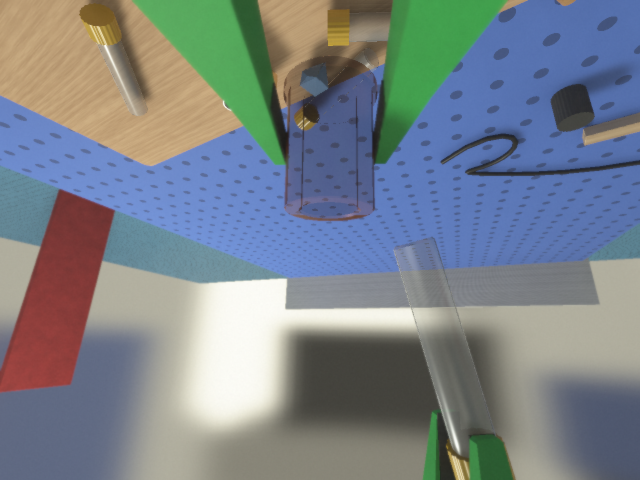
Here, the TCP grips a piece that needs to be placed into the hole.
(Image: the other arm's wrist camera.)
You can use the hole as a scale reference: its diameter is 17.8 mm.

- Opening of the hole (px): [329, 211]
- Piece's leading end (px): [413, 241]
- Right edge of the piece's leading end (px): [431, 236]
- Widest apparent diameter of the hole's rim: 57 px
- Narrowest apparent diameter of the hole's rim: 15 px
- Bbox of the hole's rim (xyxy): [300, 202, 358, 217]
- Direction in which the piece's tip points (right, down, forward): [-0.27, -0.96, 0.08]
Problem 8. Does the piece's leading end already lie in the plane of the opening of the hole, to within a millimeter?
No
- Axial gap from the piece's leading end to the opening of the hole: 6.7 mm
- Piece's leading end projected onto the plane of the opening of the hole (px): [412, 223]
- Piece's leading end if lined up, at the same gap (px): [329, 232]
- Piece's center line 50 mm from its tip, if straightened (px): [419, 390]
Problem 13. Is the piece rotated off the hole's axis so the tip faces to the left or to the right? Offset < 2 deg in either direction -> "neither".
Left
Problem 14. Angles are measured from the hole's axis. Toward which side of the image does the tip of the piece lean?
Left
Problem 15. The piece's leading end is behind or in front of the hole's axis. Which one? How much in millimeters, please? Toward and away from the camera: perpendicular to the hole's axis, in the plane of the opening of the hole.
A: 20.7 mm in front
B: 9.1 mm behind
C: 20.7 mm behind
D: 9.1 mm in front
C
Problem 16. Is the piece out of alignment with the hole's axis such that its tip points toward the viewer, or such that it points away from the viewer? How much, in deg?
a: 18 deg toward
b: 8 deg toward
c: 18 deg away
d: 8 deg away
b
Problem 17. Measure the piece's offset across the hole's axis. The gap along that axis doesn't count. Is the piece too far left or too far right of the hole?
right
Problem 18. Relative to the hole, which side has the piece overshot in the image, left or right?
Right
